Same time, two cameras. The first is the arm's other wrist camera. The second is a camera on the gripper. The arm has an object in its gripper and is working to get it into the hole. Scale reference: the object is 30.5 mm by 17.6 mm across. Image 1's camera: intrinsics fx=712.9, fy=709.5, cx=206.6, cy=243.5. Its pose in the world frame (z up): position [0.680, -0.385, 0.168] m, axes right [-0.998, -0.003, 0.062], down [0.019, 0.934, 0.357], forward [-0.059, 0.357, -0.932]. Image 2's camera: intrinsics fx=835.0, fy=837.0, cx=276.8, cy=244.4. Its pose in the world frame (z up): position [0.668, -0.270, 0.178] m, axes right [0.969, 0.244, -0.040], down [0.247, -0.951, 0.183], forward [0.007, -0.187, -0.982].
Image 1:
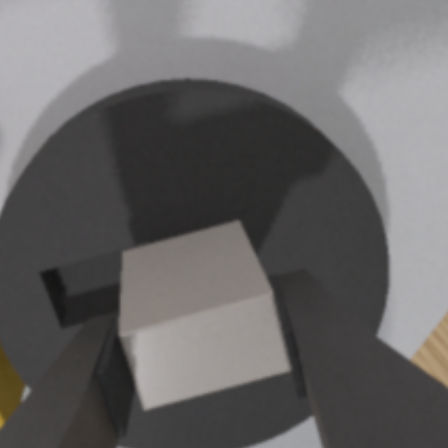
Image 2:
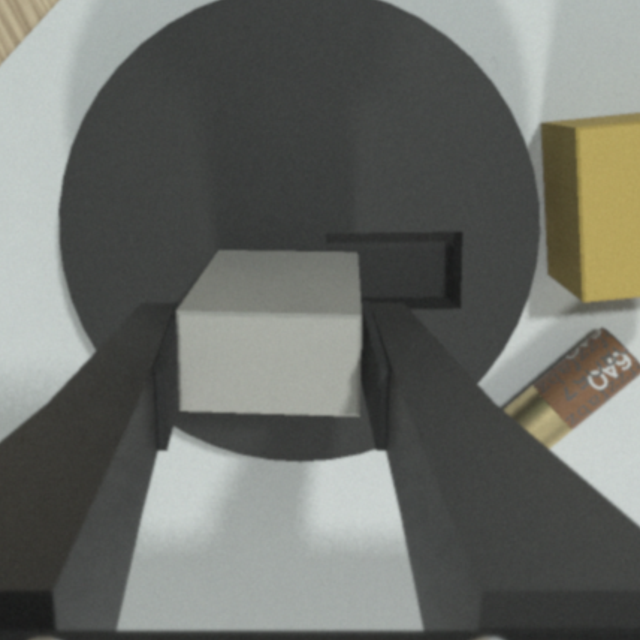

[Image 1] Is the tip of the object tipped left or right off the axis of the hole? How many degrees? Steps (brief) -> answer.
Tip at (189,266)
30 mm back along its center line: (199,314)
If it were straight, that would be at (194,319)
The difference has a component of 4.3 px right
At about 4.55 px/mm, that's 4.3 / 4.55 = 0.9 mm
Its rear end leans asin(0.9 / 30) = 2° that way, so its tip points left
Answer: 2 degrees left
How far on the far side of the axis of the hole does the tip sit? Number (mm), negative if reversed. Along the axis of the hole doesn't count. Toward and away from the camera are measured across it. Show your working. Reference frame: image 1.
Image 1: tip at (189,266), hole at (104,286)
Image 2: tip at (287,289), hole at (393,271)
Let g be the gap along the axis, d the offset away from image 1's camera, and s the offset to the right in image 1
s ≈ 22.1 mm
In image 1 it looks -8.6 mm out along the axis: 0.42 g + 0.9 d - 0.12 s = -8.6
In image 2 it looks -5.8 mm out along the axis: 0.23 g - 0.71 d - 0.66 s = -5.8
Solving: g = 7.3 mm, d = -10.0 mm
Answer: -10.0
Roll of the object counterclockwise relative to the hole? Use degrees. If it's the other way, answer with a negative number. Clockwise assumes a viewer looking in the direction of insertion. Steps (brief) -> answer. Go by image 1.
Across its tip, its midline runs from (134,281) to (244,251)
Matched to the hole, that would run from (135,282) to (244,250)
So it's rolled about 1° clockwise
Answer: -1
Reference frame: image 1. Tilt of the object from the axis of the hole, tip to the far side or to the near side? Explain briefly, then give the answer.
Tip at (189,266)
30 mm back along its center line: (199,314)
If it were straight, that would be at (194,319)
The difference has a component of 4.4 px to the near side
At about 4.09 px/mm, that's 4.4 / 4.09 = 1.1 mm
Its rear end leans asin(1.1 / 30) = 2° that way, so its tip points to the far side
Answer: Far side
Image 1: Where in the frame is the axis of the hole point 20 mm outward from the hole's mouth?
(99,319)
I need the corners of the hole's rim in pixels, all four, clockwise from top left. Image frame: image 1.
(38,271), (150,241), (169,300), (61,329)
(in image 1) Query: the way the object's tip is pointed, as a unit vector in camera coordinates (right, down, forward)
[-0.10, -0.32, 0.94]
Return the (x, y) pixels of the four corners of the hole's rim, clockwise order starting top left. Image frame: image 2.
(325,233), (462,231), (461,309), (326,310)
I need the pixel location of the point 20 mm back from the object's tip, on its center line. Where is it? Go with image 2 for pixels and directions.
(281,315)
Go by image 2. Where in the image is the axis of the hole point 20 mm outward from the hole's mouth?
(403,292)
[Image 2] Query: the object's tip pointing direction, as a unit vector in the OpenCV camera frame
[0.08, -0.21, 0.98]
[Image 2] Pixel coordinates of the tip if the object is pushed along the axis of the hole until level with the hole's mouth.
(288,281)
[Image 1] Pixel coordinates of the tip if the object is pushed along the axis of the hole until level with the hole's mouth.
(188,255)
